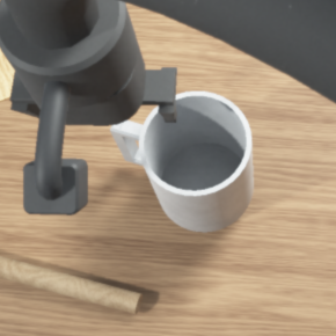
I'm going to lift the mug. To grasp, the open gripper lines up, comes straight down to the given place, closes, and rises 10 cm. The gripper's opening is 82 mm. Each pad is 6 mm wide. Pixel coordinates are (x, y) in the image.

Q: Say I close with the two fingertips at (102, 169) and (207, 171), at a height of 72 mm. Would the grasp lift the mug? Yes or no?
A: Yes
